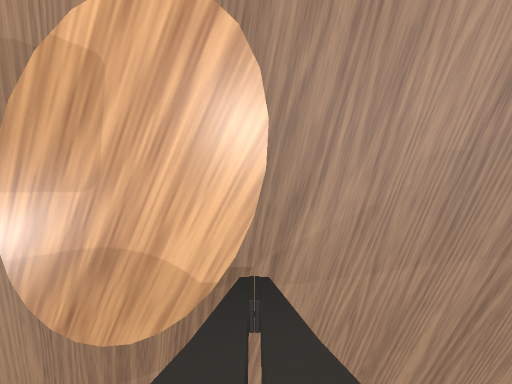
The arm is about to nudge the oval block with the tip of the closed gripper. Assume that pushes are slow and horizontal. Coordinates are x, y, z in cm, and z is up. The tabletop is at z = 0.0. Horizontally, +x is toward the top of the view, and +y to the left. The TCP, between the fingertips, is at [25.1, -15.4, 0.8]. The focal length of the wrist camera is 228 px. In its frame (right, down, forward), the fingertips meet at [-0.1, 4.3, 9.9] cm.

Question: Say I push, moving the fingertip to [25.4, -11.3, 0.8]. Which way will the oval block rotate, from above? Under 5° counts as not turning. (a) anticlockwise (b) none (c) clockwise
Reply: c
